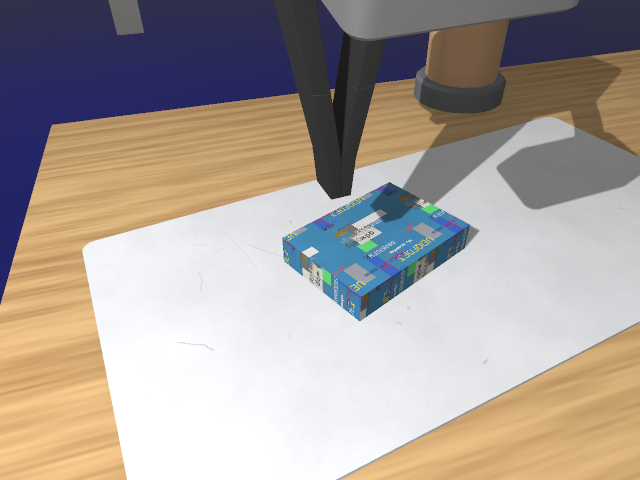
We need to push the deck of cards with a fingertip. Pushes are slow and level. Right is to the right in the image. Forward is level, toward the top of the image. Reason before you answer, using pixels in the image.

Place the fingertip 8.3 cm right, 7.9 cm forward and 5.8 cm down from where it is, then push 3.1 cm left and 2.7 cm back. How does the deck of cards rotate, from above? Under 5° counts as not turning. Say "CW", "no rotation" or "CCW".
Center of mass: (376, 243)
Path: (449, 196) to (410, 220)
The line of the push goes through the center of mass.
That leaves almost no lever to turn it.
Answer: no rotation
